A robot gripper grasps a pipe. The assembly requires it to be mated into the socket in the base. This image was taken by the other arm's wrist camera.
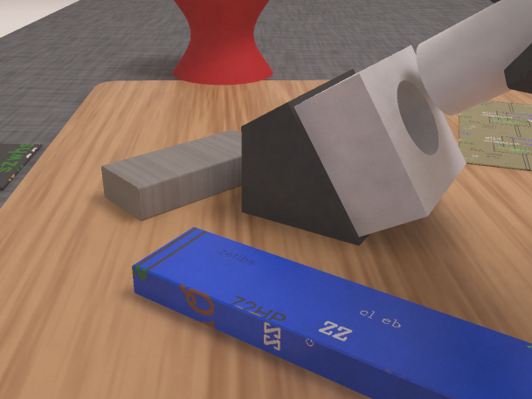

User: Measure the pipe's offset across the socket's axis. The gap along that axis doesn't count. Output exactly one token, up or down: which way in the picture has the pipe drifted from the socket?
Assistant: up
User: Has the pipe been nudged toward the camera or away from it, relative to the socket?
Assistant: Away from it
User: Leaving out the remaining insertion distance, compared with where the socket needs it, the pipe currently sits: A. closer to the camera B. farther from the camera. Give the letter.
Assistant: B
